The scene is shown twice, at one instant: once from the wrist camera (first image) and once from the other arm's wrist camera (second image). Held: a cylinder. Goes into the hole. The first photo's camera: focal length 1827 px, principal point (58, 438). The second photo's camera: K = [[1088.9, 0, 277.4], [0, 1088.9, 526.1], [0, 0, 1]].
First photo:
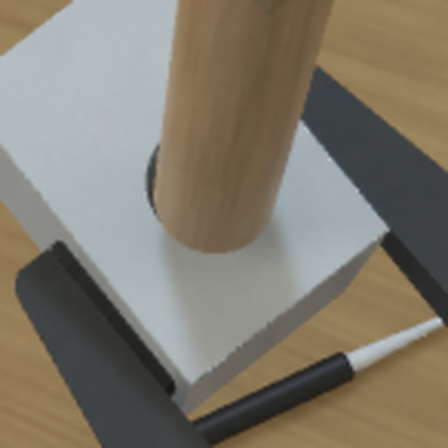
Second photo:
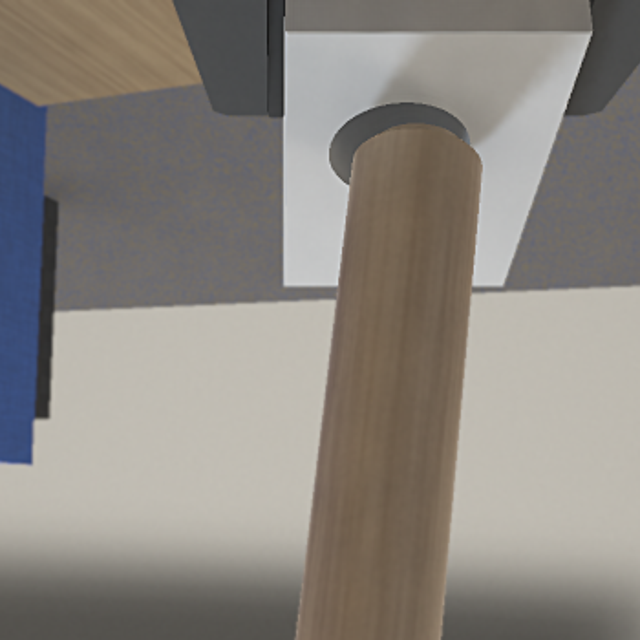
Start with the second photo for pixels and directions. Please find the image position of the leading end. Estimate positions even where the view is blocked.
(418, 151)
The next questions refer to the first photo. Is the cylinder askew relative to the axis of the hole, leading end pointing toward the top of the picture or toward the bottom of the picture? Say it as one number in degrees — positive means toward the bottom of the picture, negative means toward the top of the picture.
10
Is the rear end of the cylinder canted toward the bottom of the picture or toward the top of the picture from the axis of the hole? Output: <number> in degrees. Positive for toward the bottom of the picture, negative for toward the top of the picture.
-10
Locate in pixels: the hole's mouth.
(212, 181)
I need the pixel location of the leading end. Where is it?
(213, 202)
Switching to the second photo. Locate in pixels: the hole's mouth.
(399, 152)
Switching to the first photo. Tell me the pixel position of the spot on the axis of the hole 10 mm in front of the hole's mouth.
(218, 155)
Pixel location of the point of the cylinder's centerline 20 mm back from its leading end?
(231, 111)
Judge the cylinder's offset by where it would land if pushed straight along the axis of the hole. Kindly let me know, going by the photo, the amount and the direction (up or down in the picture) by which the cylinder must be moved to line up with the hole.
Up, 2.4 mm
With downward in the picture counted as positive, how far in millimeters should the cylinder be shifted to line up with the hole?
-2.4 mm
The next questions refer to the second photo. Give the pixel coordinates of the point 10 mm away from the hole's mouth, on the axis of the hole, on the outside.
(403, 244)
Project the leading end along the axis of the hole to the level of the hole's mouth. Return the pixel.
(418, 138)
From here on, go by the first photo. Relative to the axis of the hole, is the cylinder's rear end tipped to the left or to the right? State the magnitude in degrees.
Right, 1 degree
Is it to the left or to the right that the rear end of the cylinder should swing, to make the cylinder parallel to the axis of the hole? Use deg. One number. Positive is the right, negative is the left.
-1
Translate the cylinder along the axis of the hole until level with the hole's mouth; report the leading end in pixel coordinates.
(212, 206)
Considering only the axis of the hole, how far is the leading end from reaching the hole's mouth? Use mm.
1.4 mm
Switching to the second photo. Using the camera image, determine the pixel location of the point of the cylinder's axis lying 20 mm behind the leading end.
(397, 358)
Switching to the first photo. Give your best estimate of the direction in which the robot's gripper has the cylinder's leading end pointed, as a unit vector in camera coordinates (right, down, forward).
[0.00, 0.26, 0.96]
